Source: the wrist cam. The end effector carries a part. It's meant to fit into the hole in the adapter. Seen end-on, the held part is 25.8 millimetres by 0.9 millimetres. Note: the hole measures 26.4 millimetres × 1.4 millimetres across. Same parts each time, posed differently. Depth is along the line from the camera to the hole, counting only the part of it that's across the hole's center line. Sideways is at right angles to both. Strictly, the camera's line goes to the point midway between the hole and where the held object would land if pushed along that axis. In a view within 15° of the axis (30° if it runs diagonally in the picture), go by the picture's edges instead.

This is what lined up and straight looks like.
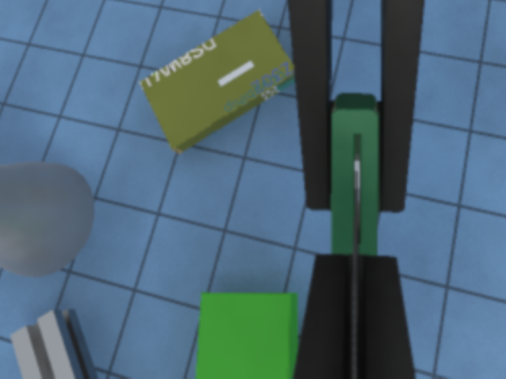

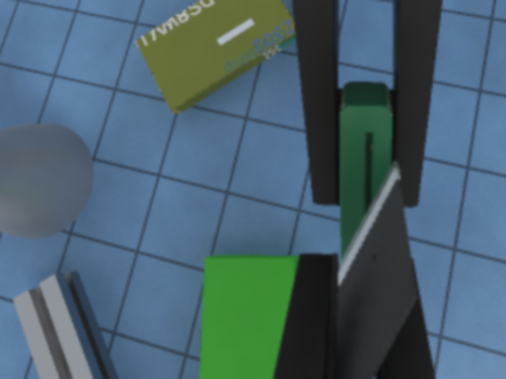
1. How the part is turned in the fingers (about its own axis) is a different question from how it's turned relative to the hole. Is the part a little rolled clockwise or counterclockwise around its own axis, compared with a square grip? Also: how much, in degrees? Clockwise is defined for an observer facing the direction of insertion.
27° clockwise

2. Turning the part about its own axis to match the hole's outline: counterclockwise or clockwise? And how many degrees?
27° counterclockwise

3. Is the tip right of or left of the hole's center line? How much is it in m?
0.000 m

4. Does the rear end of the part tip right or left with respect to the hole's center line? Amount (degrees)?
0°

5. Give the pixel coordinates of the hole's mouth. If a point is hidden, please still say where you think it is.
(368, 190)

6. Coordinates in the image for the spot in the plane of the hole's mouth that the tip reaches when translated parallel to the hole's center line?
(368, 209)

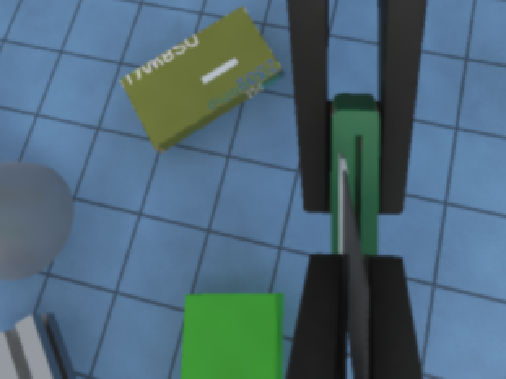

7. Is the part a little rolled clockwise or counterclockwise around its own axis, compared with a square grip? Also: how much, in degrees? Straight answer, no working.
0°

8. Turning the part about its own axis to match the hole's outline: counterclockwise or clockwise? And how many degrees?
0°

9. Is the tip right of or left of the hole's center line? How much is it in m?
0.004 m left

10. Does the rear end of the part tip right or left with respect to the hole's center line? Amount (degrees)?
3° right

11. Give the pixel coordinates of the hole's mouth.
(358, 192)

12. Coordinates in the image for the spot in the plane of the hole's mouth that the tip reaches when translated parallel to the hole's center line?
(340, 193)

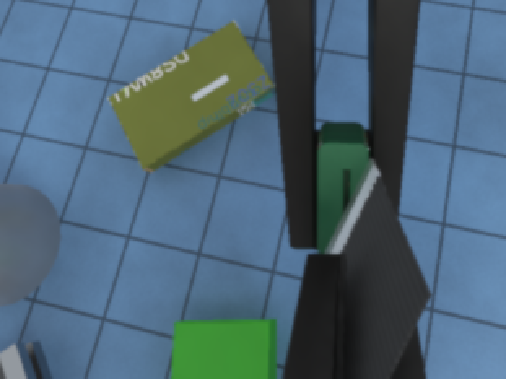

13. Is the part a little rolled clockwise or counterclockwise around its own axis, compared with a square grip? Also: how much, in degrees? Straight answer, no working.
25° clockwise

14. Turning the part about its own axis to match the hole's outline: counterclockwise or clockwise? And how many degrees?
25° counterclockwise

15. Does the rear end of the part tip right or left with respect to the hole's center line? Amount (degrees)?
5° right

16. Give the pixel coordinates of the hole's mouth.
(346, 229)

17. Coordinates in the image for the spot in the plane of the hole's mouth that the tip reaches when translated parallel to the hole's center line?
(346, 211)

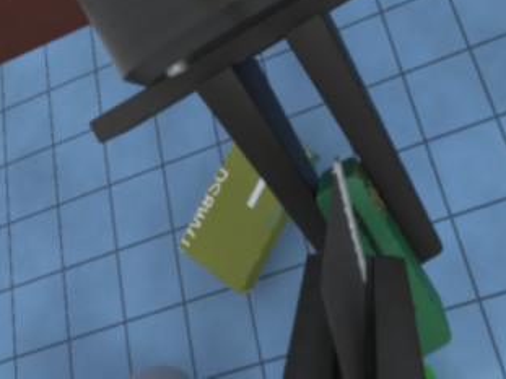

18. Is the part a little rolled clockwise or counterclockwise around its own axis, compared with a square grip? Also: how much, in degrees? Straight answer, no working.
14° counterclockwise

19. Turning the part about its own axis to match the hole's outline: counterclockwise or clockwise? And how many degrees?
17° counterclockwise

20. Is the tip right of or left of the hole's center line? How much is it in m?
0.006 m left

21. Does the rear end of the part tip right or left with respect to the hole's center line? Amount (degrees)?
2° left

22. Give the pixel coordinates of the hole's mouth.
(382, 259)

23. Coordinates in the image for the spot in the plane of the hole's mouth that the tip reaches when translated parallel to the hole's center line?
(351, 208)

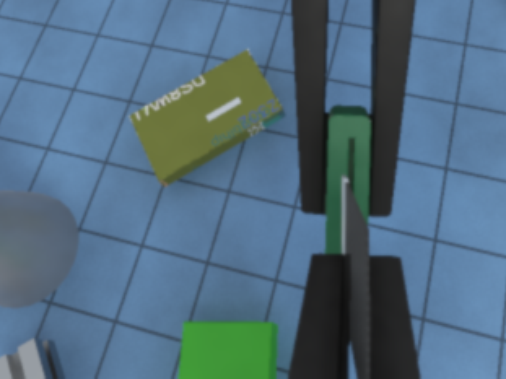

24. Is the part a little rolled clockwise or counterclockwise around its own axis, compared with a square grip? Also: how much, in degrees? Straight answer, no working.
1° counterclockwise

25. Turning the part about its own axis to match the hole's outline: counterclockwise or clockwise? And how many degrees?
2° clockwise

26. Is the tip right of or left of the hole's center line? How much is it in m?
0.002 m left

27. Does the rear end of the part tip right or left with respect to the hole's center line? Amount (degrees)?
3° right

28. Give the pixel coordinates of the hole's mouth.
(350, 189)

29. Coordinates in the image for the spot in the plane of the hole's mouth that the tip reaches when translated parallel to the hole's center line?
(342, 197)

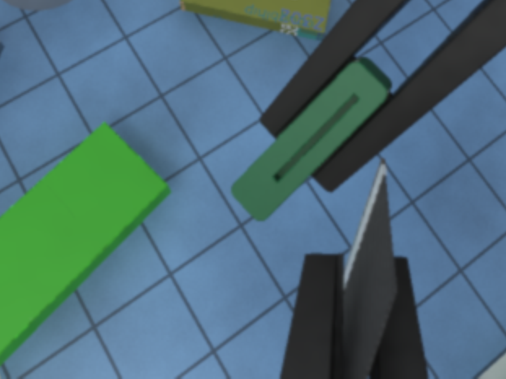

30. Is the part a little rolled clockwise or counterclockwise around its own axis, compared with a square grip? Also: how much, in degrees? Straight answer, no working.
17° clockwise

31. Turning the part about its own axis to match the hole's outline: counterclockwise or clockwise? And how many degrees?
26° clockwise

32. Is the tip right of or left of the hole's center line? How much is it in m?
0.017 m right

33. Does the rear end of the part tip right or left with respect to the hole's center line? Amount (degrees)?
9° right

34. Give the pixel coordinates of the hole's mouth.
(315, 138)

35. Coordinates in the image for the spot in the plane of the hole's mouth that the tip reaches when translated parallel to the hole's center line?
(365, 209)
